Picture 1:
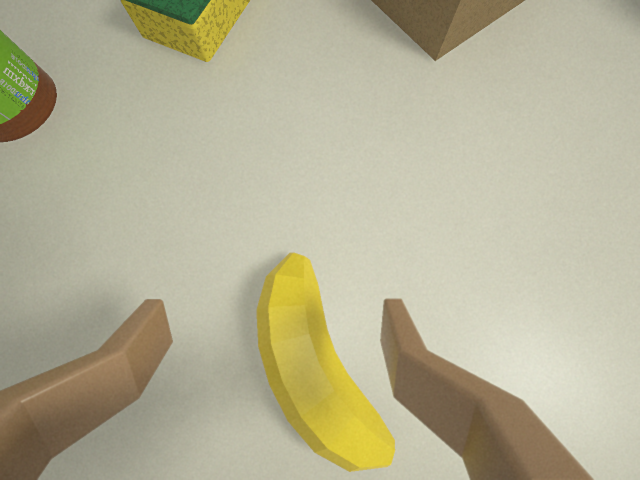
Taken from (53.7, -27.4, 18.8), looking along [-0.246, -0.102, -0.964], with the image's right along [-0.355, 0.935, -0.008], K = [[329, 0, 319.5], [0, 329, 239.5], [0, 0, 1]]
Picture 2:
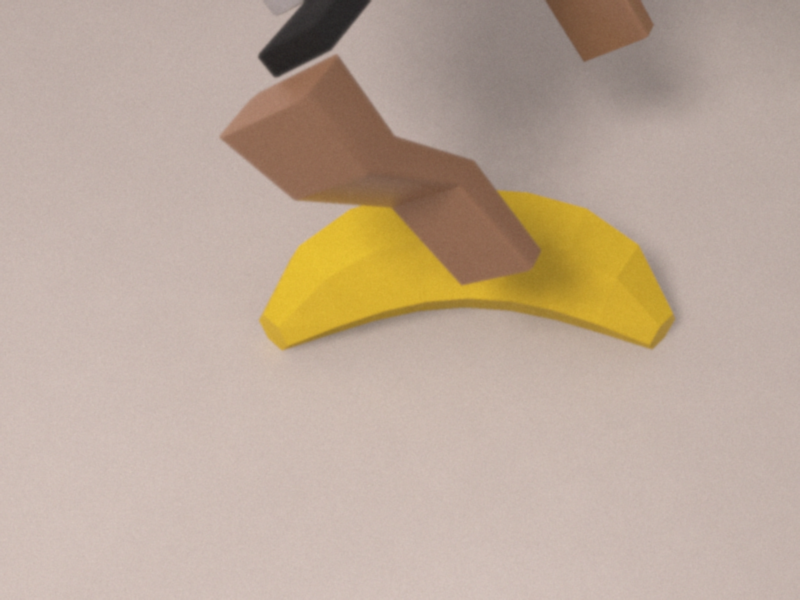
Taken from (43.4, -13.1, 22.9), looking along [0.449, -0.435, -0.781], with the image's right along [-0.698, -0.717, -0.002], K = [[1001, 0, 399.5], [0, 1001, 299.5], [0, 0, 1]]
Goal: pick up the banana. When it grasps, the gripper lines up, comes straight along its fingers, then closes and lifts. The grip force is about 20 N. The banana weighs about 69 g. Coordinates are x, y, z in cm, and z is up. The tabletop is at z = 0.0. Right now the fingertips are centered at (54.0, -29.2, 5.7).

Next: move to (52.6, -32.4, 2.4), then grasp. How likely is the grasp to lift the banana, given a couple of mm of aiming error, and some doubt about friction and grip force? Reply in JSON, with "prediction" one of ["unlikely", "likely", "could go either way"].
{"prediction": "unlikely"}

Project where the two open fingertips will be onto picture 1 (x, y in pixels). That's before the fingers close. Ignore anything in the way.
(154, 273) and (318, 272)
